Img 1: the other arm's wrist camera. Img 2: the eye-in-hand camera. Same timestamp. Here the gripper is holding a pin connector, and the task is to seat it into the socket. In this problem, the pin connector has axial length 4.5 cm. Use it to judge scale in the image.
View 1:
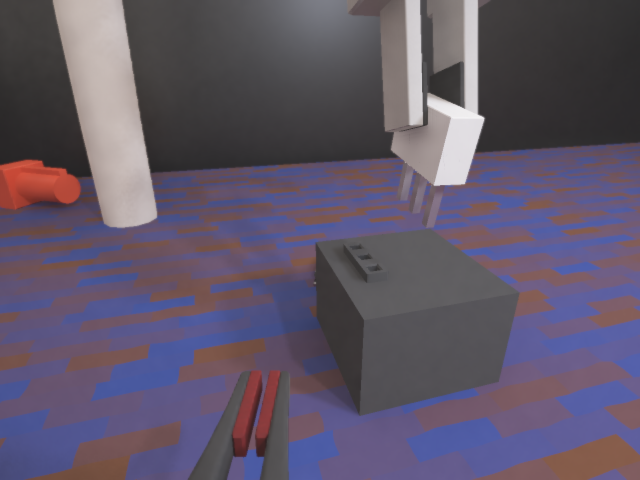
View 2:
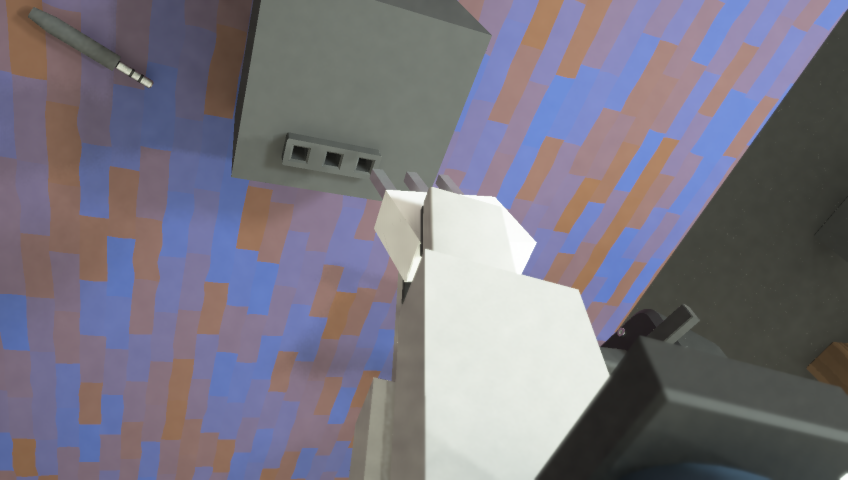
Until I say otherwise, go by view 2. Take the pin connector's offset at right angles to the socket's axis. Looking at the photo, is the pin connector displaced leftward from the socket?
No
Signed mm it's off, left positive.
-23.5 mm
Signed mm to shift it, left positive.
23.5 mm
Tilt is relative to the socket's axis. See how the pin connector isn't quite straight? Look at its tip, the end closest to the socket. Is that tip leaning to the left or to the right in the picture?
Left
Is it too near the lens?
Yes
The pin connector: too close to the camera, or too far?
Too close
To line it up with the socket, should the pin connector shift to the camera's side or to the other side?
the other side
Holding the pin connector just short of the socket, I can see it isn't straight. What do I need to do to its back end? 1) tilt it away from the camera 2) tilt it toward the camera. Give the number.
2
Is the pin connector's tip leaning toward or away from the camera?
It's leaning toward the camera.
